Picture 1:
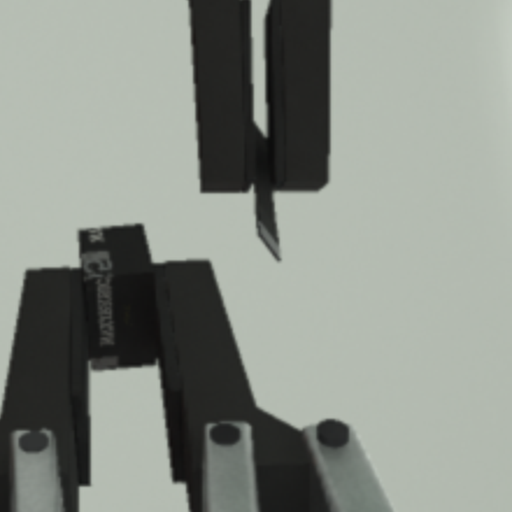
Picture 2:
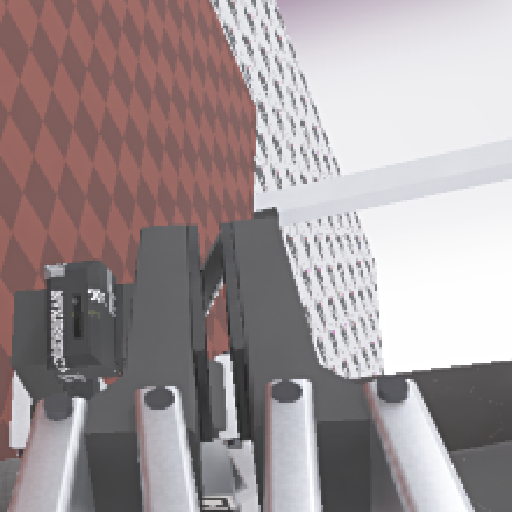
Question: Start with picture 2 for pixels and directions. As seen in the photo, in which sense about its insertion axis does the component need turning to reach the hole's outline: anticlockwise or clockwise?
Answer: anticlockwise
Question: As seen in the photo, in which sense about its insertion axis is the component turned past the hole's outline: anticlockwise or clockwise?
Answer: clockwise
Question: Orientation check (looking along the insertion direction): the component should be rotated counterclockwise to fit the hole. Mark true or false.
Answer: True
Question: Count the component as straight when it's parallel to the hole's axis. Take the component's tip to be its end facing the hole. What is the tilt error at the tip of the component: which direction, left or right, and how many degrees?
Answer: Left, 10°
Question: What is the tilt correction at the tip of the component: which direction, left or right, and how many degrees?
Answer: Right, 10°
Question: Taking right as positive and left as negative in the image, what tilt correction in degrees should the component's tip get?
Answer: 10°
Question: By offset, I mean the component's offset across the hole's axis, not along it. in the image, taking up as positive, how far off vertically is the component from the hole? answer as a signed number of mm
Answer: +1.7 mm
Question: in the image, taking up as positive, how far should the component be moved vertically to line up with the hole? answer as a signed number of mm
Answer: -1.7 mm
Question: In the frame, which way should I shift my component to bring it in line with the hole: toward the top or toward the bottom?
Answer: bottom
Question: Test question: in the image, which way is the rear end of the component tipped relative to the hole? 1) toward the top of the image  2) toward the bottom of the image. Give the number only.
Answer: 2
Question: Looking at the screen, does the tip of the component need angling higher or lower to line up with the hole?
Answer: Lower
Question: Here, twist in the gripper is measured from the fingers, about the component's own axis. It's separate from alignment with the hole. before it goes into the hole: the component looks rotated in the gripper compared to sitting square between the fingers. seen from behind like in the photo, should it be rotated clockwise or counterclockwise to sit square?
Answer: counterclockwise
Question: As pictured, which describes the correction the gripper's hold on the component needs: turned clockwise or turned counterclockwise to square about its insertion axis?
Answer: It needs to be turned counterclockwise.
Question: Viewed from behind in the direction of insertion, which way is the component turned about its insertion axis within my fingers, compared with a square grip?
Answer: Clockwise
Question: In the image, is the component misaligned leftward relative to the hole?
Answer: No
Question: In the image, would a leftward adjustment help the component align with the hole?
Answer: Yes
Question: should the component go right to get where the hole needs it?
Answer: no
